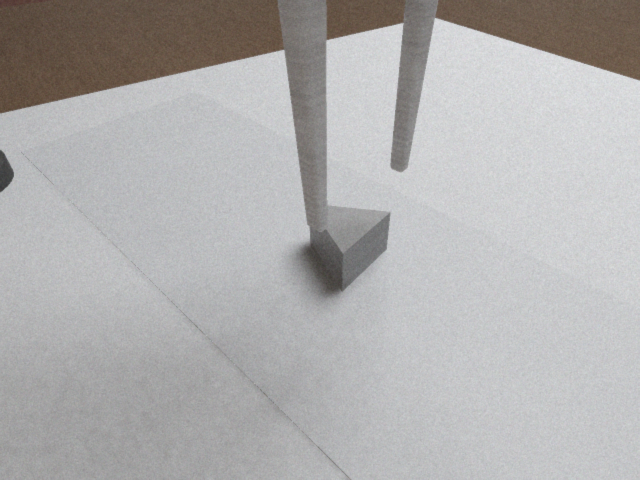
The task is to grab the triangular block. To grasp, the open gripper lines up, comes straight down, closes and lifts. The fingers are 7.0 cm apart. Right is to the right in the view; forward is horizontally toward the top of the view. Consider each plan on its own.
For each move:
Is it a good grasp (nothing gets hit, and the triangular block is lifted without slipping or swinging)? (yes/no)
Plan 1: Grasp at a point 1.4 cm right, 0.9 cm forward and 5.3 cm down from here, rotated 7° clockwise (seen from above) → no
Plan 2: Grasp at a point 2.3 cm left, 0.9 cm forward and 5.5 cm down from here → no
